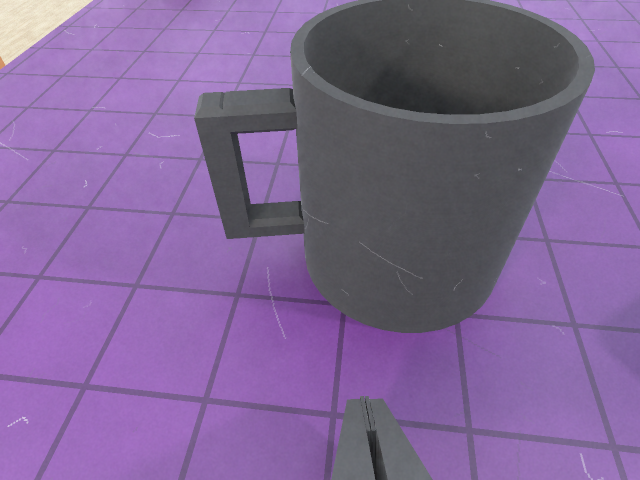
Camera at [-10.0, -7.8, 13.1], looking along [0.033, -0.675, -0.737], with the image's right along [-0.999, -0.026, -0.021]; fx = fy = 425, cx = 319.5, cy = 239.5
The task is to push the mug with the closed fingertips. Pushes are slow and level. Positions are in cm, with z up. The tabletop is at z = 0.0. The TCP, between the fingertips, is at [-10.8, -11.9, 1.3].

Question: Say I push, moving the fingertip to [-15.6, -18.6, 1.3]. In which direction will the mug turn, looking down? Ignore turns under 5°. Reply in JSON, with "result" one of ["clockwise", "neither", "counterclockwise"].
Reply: {"result": "counterclockwise"}

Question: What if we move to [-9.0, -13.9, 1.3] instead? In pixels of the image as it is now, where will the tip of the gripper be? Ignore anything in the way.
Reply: [301, 354]

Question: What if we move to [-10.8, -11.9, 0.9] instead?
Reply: [363, 429]
